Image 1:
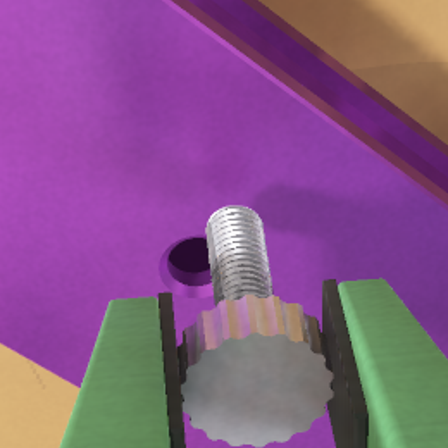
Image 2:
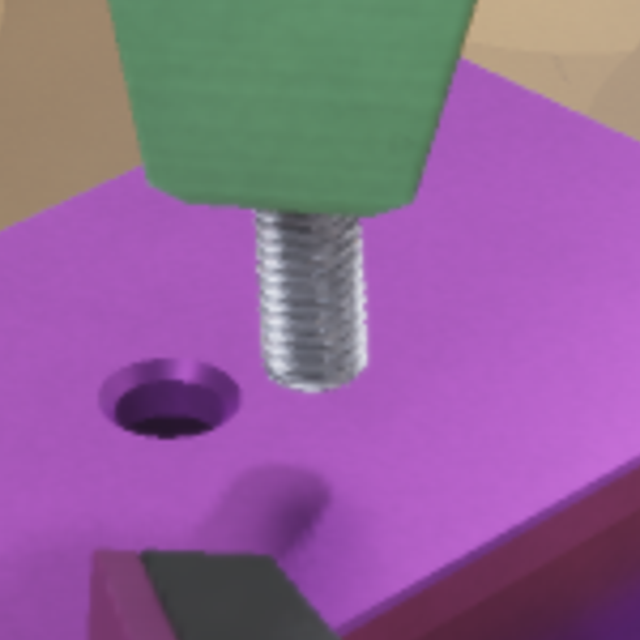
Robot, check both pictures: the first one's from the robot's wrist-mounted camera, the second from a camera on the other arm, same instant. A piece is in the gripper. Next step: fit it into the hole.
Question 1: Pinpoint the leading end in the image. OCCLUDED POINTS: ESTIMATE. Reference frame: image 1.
(233, 226)
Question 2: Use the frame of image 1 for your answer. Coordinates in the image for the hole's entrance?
(197, 267)
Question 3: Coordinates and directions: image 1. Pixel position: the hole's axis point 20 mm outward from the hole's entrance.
(210, 384)
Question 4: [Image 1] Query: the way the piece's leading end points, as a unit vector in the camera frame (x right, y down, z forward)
[-0.10, -0.66, 0.74]
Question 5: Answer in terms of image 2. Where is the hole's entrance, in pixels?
(169, 397)
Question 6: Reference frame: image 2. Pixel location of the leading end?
(314, 366)
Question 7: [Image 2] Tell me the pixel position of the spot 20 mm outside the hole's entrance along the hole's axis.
(164, 103)
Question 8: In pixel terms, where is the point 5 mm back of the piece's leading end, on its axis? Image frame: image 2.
(310, 292)
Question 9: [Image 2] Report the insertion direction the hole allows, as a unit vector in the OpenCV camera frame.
[0.06, 0.85, 0.52]
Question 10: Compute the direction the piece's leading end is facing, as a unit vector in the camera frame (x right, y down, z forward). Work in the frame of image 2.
[0.11, 0.85, 0.51]
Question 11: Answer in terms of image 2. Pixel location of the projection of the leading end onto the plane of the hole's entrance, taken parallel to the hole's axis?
(313, 442)
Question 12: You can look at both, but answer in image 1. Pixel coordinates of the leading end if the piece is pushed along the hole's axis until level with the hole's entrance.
(229, 198)
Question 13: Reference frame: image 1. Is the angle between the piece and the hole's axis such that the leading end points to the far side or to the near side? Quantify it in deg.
2° to the near side
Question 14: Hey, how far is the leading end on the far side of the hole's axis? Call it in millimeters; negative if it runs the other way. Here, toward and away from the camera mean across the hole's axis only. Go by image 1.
-8.4
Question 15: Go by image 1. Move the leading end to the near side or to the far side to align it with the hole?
far side
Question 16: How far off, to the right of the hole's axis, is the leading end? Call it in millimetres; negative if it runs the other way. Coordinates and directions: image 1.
4.4
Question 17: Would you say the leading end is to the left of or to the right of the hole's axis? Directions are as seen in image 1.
right
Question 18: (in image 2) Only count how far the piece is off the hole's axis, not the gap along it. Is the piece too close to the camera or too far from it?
Too close
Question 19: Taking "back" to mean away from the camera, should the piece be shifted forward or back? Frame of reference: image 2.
back
